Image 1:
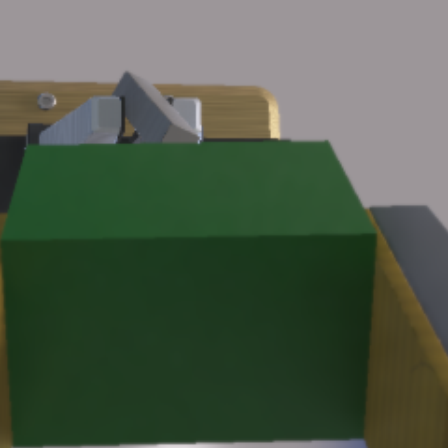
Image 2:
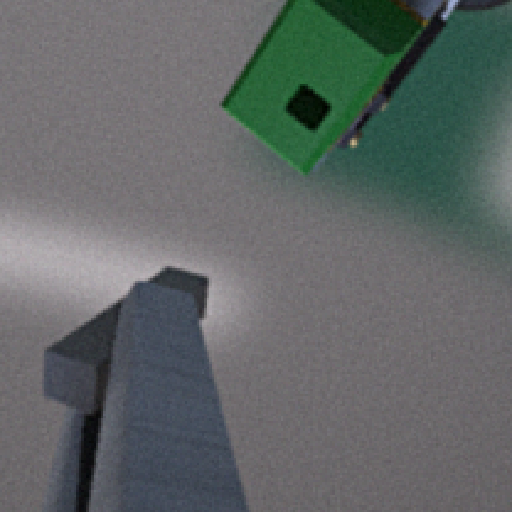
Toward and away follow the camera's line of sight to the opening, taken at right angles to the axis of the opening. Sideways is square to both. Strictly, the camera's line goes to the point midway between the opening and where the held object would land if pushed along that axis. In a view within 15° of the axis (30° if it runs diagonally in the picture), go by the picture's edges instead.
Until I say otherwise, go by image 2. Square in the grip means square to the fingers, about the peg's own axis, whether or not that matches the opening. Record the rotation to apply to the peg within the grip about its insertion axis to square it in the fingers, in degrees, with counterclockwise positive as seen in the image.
-27°

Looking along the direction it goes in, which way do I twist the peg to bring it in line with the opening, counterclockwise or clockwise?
Twist it 31° clockwise.

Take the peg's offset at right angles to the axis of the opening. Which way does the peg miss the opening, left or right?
right

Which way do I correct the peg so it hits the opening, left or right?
left

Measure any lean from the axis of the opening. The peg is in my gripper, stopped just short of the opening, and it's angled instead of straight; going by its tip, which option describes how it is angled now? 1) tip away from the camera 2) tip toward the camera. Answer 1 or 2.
1

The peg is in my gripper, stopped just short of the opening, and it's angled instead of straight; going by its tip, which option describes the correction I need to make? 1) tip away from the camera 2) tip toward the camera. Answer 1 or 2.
2

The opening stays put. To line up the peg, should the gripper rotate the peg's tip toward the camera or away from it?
Rotate the tip 16° toward the camera.
